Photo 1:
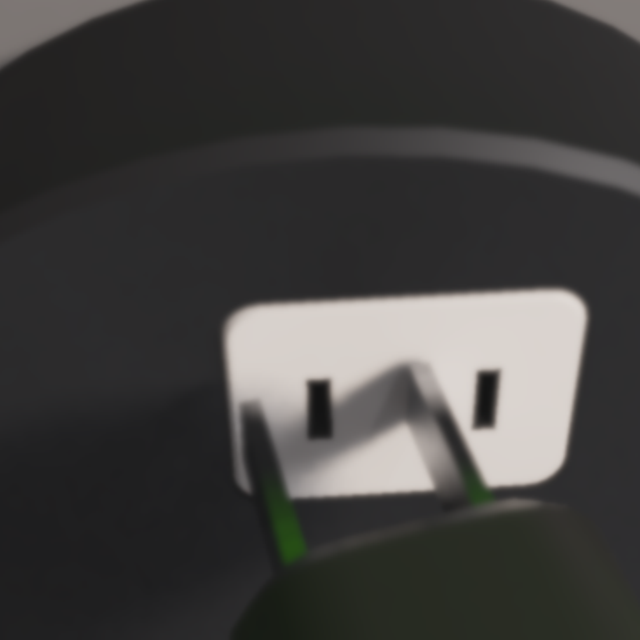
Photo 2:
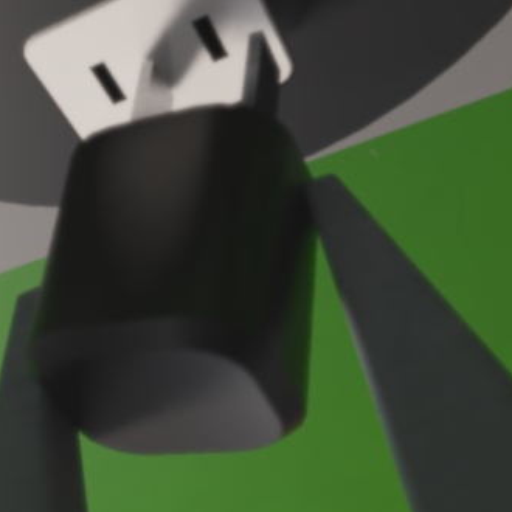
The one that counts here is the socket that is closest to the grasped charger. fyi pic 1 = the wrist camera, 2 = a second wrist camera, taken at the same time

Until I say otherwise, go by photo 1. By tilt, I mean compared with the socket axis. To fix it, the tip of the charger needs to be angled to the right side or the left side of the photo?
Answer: It needs to be angled to the right side.

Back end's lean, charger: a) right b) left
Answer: a

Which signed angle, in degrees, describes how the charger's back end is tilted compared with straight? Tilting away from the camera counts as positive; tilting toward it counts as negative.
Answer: +2.7°

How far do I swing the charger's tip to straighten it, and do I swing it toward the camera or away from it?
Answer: 2.7°, away from the camera

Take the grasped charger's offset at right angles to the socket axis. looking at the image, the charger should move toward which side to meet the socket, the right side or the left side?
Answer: the right side

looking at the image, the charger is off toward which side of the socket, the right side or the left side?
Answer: the left side

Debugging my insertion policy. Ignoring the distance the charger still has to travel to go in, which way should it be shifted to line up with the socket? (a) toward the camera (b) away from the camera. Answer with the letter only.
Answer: b
